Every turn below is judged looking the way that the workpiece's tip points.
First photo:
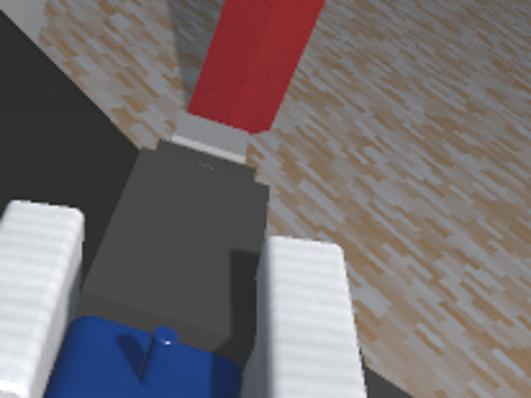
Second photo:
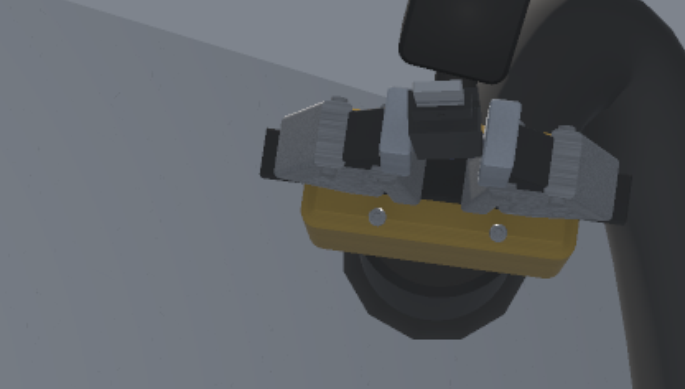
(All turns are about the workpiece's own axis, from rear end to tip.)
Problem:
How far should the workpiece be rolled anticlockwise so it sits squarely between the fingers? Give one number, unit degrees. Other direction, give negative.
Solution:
9

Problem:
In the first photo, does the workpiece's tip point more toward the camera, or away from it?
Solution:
Away
